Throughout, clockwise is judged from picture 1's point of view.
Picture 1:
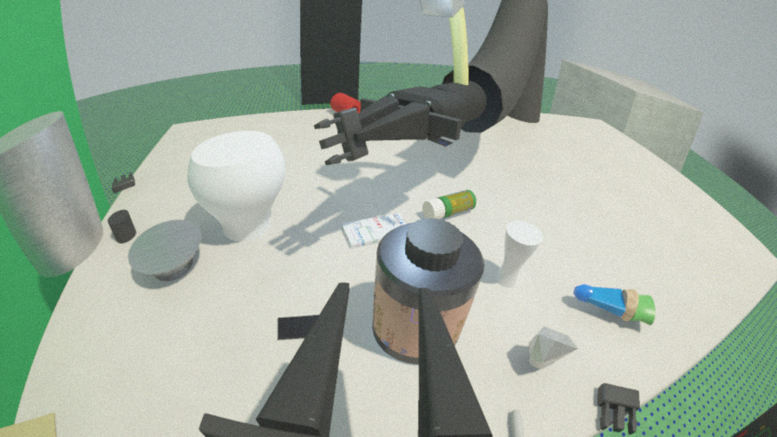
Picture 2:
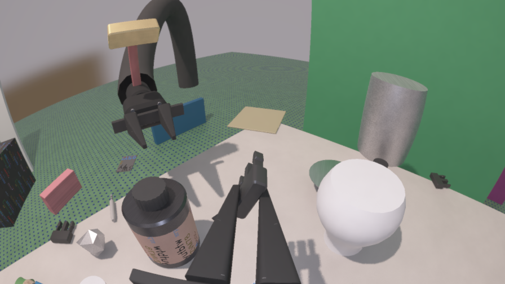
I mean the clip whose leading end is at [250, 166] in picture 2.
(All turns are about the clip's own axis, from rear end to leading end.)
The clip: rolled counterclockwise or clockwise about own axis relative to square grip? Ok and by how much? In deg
counterclockwise, 21 degrees
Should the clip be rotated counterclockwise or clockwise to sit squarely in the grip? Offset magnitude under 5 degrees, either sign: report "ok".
clockwise
